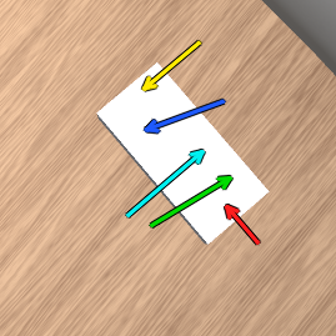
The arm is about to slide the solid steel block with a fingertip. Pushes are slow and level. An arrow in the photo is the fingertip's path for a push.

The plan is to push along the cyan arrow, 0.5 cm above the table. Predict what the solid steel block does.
It slides, and turns counterclockwise by about 30° (seen from above).
